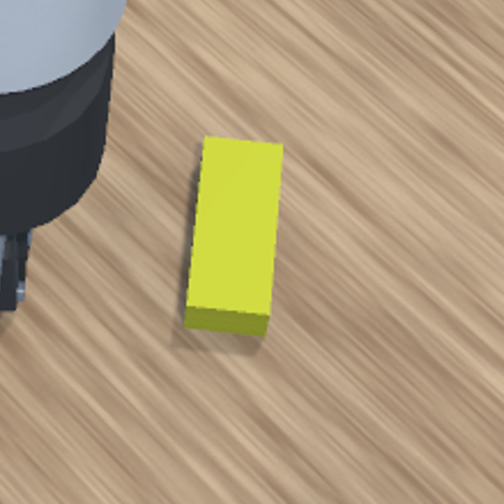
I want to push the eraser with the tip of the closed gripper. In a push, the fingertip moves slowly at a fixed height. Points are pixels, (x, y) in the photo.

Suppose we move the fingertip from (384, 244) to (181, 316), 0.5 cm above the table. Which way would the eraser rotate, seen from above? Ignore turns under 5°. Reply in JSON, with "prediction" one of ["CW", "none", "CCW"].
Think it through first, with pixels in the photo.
In the photo, it goes mostly left.
The center of mass is at (234, 234).
The push's line passes below the center of mass.
Pushing left, below the center of mass, turns it clockwise.
Answer: {"prediction": "CW"}
